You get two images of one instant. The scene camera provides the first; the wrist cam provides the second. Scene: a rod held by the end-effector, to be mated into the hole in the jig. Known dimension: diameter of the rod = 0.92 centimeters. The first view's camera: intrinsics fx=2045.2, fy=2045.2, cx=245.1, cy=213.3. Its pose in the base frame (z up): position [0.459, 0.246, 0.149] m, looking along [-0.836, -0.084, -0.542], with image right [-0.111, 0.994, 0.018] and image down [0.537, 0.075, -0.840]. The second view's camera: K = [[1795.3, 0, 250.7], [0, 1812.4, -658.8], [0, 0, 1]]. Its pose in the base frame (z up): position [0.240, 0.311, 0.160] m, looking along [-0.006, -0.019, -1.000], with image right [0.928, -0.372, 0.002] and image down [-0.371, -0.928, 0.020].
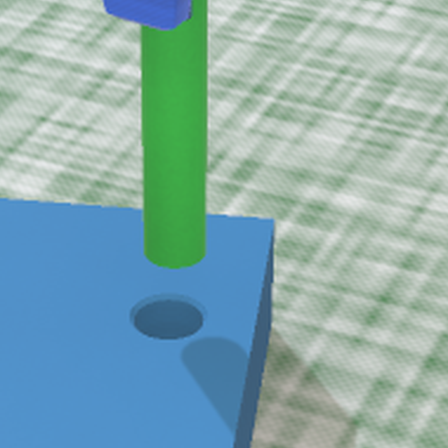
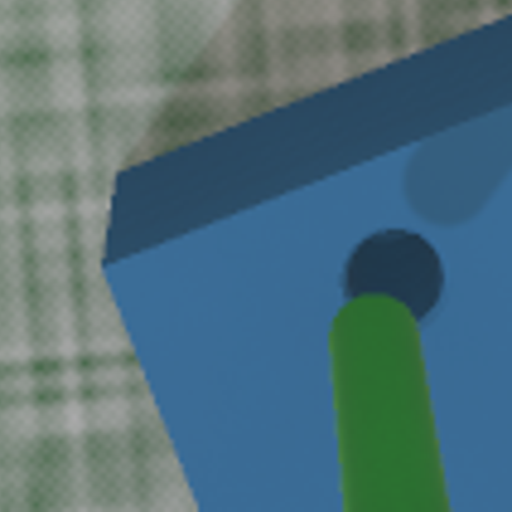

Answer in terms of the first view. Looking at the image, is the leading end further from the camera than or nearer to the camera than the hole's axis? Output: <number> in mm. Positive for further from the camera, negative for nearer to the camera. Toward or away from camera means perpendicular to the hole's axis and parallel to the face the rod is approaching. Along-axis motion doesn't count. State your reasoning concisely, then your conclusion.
The first view: leading end at (175, 250), hole at (168, 316)
The second view: leading end at (374, 339), hole at (396, 281)
Let g be the gap along the axis, d the offset away from the first view's camera, and s the offset to the right in the first view
s ≈ 1.0 mm
In the first view it looks 9.5 mm out along the axis: 0.81 g + 0.58 d = 9.5
In the second view it looks -3.1 mm across the axis (right is positive): -0.93 d - 0.36 s = -3.1
Solving: g = 9.6 mm, d = 2.9 mm
Answer: +2.9
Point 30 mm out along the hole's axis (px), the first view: (168, 141)
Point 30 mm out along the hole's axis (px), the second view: (423, 464)
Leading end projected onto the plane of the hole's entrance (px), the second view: (367, 286)
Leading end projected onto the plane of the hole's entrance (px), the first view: (175, 304)
